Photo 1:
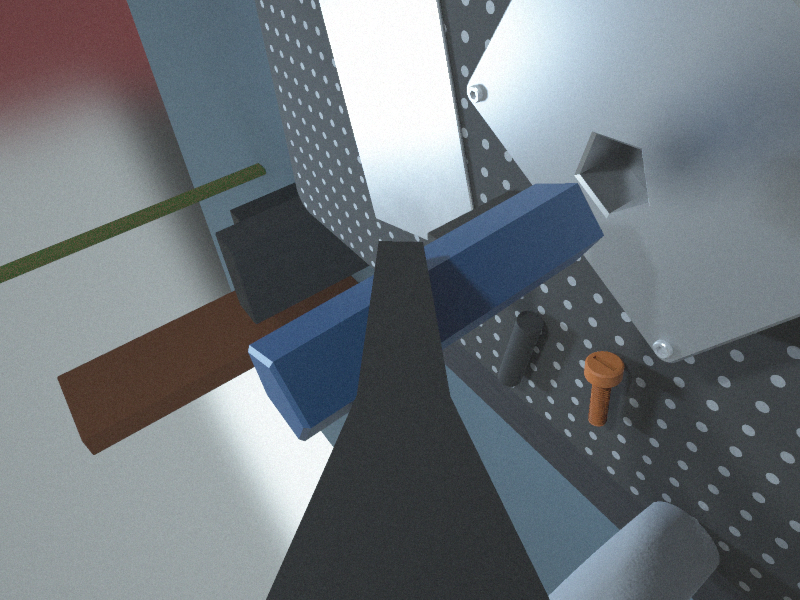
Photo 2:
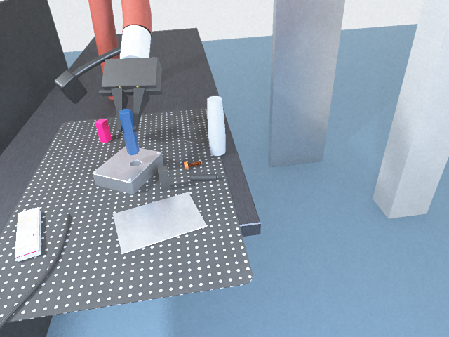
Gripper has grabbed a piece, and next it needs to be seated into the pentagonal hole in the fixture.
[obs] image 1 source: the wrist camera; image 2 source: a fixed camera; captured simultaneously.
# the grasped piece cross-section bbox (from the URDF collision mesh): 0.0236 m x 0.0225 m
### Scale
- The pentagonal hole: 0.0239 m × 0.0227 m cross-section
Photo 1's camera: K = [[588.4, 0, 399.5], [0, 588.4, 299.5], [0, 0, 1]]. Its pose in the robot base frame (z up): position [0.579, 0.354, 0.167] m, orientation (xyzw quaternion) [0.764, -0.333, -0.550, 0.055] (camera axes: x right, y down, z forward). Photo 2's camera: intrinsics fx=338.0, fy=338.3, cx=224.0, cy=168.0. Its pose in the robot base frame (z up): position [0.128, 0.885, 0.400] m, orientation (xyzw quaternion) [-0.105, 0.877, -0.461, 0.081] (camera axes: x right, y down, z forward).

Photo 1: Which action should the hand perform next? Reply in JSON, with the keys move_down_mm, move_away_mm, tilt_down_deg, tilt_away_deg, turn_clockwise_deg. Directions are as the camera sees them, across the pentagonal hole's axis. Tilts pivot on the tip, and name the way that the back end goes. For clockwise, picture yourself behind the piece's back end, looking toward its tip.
{"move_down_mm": -3.8, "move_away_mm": 1.7, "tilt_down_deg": -1, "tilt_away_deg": 0, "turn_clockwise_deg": 21}
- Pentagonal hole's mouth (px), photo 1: (611, 176)
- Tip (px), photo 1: (567, 217)
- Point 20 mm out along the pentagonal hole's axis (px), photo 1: (562, 204)
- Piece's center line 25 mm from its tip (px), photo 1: (498, 259)
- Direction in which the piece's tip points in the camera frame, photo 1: [0.79, -0.47, 0.40]
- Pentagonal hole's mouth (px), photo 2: (135, 163)
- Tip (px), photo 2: (133, 152)
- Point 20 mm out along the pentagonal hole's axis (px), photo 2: (133, 154)
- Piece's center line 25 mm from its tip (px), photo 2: (131, 141)
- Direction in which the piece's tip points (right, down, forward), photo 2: [0.04, 0.84, 0.54]
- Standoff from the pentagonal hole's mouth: 22.1 mm
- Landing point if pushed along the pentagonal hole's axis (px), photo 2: (135, 162)
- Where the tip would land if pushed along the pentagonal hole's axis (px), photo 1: (622, 186)
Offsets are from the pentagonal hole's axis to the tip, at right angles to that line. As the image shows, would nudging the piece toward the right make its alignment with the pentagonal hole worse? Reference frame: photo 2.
Yes
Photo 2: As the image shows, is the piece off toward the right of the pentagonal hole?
Yes
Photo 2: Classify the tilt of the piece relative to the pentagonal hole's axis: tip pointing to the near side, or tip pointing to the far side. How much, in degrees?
1° to the near side
